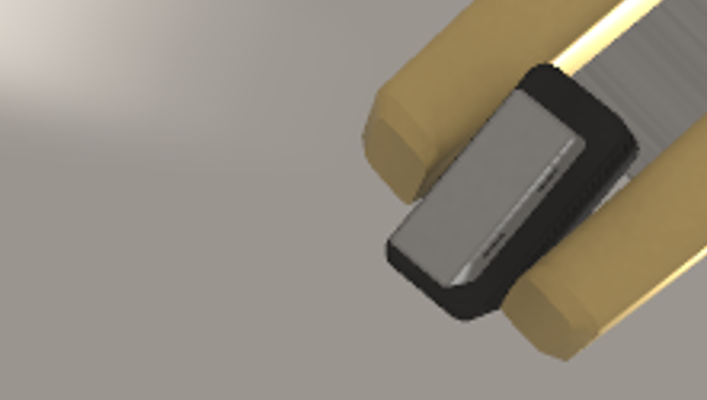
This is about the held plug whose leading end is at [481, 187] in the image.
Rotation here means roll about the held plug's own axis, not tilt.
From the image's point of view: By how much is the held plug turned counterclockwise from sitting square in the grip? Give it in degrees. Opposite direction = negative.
8

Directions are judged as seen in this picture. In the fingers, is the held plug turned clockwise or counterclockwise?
Counterclockwise
